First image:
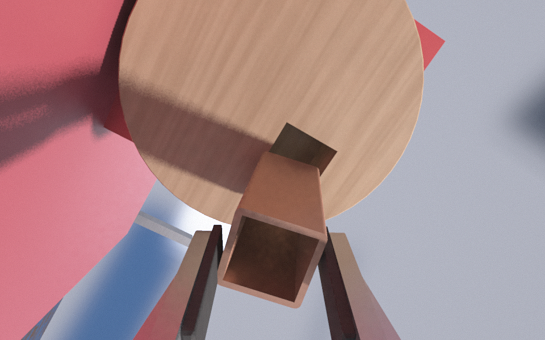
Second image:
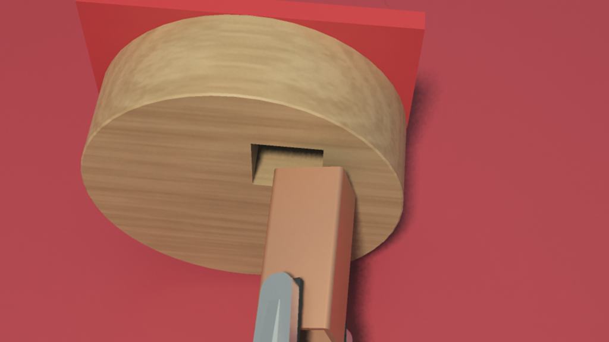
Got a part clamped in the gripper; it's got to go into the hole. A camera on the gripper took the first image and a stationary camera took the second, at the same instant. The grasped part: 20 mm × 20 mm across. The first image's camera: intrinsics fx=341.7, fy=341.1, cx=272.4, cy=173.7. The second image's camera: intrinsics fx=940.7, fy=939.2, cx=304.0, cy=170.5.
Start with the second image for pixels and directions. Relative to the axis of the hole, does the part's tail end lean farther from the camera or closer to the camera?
Farther
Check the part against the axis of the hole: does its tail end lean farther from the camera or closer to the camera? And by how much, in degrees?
Farther, 6.8 degrees
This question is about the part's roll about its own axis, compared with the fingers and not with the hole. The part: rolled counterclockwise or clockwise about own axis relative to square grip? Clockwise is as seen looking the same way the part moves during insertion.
Clockwise
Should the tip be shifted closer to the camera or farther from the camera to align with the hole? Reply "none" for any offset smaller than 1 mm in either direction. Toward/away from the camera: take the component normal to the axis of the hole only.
none
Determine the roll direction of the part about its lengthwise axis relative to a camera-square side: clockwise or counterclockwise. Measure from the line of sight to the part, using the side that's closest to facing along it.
Counterclockwise
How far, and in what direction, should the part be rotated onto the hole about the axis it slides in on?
13.6 degrees clockwise
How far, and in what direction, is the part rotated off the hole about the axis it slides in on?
13.6 degrees counterclockwise
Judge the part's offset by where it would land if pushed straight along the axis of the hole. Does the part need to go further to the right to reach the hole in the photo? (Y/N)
N
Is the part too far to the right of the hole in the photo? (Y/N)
Y
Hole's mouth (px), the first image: [296, 161]
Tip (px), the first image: [282, 185]
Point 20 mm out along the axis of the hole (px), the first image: [301, 184]
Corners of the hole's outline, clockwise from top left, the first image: [286, 122], [337, 151], [305, 197], [256, 171]
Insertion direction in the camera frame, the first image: [-0.01, -0.37, 0.93]
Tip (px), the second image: [315, 184]
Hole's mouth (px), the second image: [287, 167]
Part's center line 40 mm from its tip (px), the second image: [302, 316]
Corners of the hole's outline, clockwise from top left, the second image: [250, 143], [323, 149], [321, 190], [252, 184]
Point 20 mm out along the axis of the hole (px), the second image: [279, 226]
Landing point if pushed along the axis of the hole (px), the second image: [317, 171]
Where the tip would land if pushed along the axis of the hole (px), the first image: [282, 180]
